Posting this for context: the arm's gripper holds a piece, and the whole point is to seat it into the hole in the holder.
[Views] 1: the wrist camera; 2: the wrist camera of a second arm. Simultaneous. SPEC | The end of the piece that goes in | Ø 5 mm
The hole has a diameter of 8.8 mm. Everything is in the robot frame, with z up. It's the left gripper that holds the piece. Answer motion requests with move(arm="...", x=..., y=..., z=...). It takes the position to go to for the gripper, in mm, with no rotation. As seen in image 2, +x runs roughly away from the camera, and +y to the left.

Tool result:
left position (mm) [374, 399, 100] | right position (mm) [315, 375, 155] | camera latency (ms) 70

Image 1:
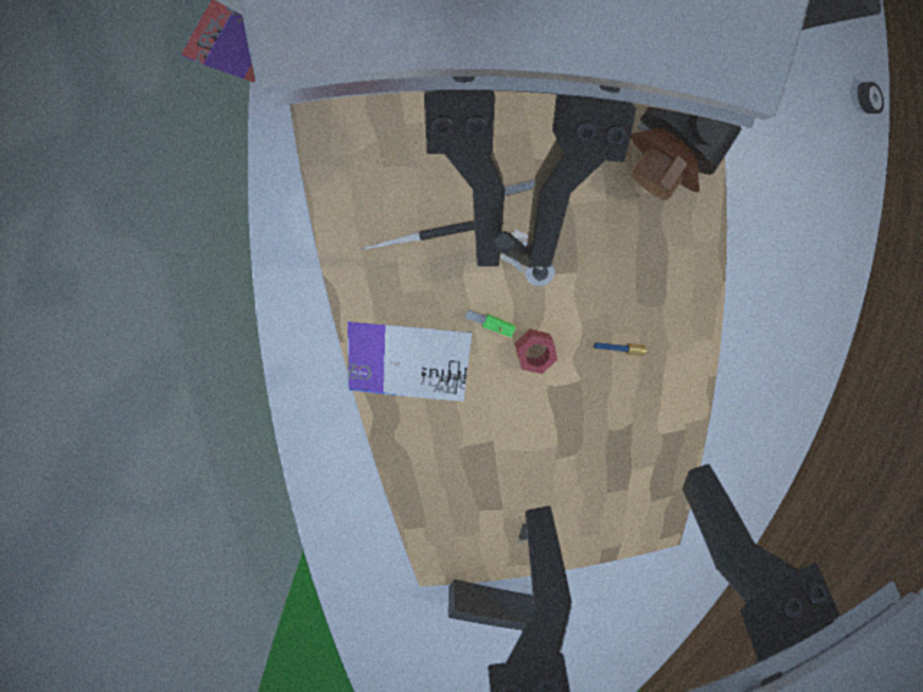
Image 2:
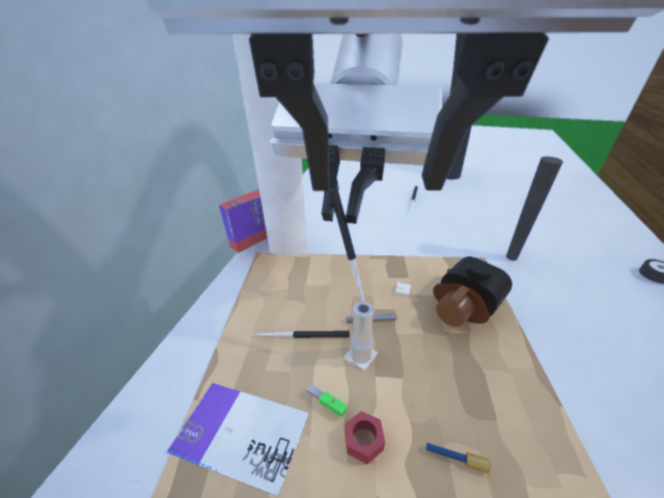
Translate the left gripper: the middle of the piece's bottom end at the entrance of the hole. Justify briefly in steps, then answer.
Now at [374, 399, 100]
Move by [-3, 1, -2]
x: 374 - 3 = 371
y: 399 + 1 = 400
z: 100 - 2 = 98
So: move(arm="left", x=371, y=400, z=98)

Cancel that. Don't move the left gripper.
move(arm="left", x=374, y=399, z=100)
